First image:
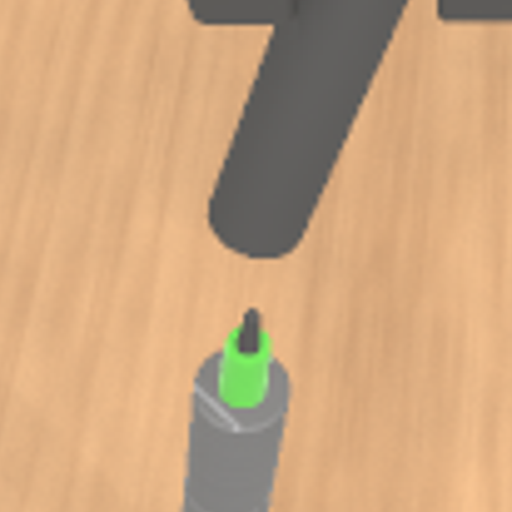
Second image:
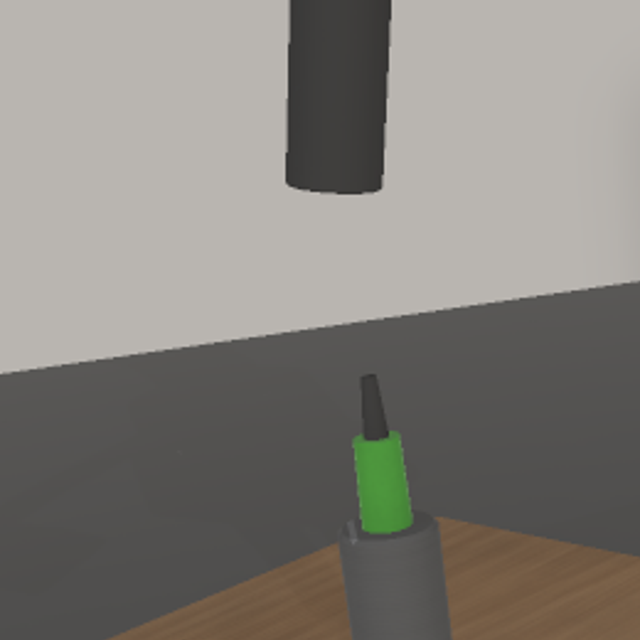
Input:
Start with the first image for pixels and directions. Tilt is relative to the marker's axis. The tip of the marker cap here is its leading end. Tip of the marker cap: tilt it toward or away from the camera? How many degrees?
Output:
Away, 4.8°
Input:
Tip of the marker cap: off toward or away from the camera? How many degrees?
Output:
Toward, 4.8°
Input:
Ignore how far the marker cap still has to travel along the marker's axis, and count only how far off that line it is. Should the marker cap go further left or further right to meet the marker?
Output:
right
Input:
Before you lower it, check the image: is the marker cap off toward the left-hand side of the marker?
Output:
Yes
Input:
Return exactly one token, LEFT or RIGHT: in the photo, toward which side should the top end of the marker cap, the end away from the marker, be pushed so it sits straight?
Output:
LEFT
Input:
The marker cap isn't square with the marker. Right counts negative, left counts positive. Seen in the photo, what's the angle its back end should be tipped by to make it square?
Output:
9.1°
